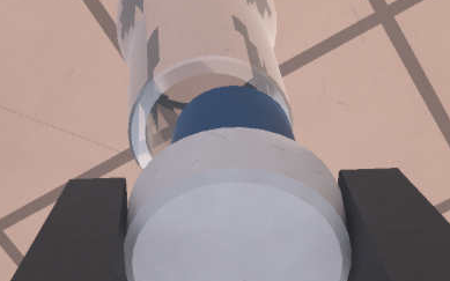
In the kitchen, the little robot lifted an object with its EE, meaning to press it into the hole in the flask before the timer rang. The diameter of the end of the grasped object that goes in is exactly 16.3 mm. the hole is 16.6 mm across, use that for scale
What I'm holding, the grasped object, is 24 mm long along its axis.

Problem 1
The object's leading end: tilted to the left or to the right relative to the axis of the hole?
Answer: Right

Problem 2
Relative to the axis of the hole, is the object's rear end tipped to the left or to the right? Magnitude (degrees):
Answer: Left, 4°

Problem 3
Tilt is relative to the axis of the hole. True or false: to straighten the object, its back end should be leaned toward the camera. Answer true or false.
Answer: true

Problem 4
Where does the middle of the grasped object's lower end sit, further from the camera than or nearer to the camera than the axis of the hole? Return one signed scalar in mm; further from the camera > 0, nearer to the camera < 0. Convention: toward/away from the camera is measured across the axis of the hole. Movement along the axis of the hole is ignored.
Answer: -3

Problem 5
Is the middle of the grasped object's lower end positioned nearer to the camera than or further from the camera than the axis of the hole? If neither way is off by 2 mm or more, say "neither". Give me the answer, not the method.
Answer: Nearer
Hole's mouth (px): [210, 132]
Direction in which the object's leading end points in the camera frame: [0.06, -0.54, 0.84]
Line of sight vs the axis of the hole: 28°
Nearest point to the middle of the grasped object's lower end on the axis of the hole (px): [214, 157]
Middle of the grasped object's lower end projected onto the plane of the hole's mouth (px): [228, 111]
